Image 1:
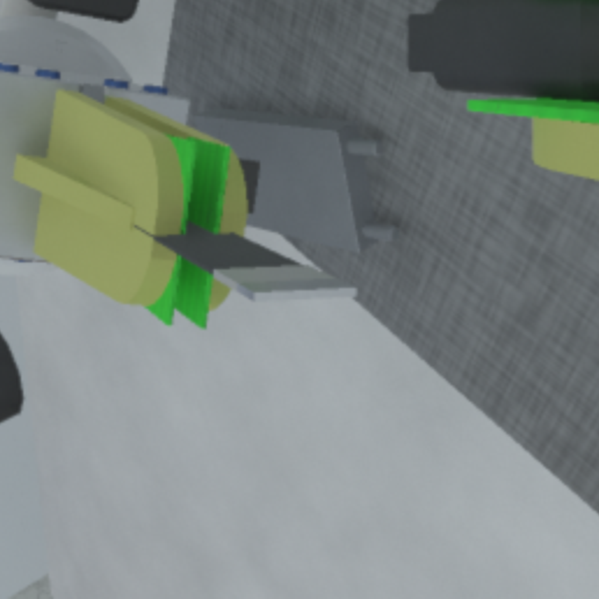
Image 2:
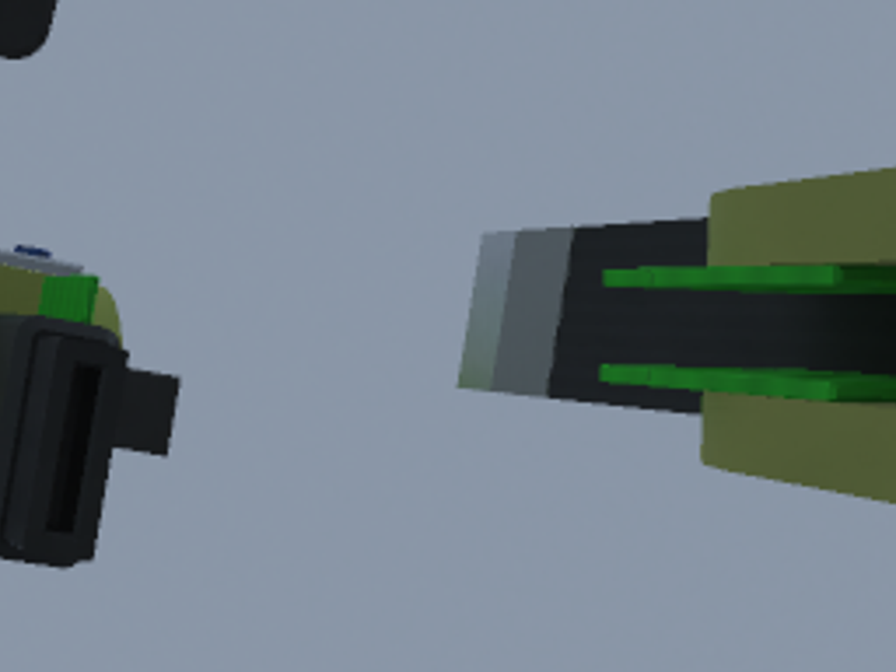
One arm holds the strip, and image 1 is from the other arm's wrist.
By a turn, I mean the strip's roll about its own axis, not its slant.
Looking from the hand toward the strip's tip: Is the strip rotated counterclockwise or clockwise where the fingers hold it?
clockwise
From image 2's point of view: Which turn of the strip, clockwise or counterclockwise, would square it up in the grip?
counterclockwise
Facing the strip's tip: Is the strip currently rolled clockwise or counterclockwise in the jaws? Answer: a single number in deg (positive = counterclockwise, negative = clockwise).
+8.0
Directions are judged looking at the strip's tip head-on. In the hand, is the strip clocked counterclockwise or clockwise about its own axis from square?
counterclockwise
